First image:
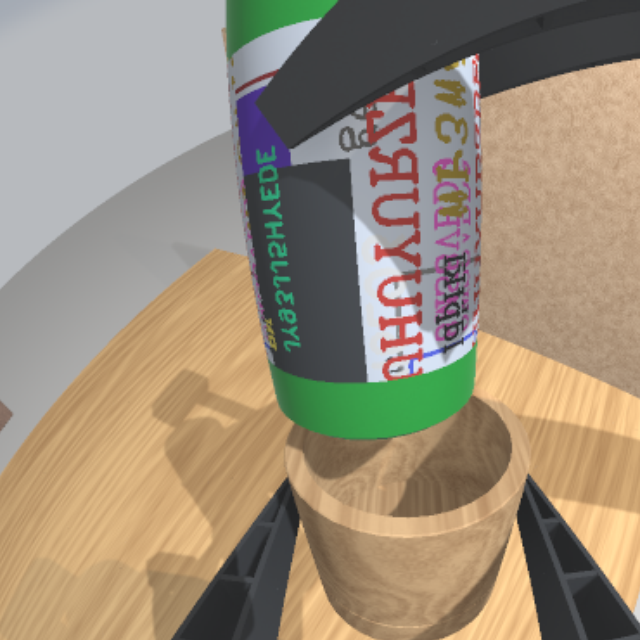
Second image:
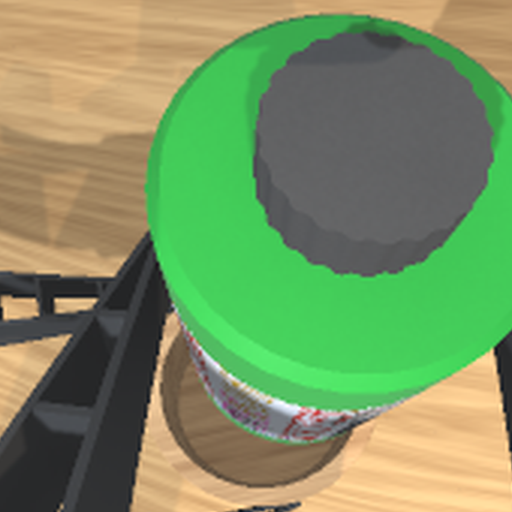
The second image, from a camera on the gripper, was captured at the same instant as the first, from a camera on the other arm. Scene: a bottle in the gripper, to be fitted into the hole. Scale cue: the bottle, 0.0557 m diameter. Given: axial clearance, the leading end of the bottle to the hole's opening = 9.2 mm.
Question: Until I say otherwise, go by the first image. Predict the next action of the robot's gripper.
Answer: Move the bottle 8.3 mm right and 12.4 mm toward the camera. Then guide it straight in.
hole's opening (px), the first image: [407, 435]
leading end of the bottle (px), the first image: [375, 384]
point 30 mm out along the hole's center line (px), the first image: [405, 334]
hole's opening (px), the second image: [261, 388]
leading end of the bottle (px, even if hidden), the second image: [295, 343]
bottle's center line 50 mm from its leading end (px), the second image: [314, 295]
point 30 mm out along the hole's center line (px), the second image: [261, 375]
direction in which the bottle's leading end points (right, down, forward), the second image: [-0.12, 0.50, 0.86]
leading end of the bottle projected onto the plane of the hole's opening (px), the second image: [294, 349]
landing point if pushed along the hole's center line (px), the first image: [376, 410]
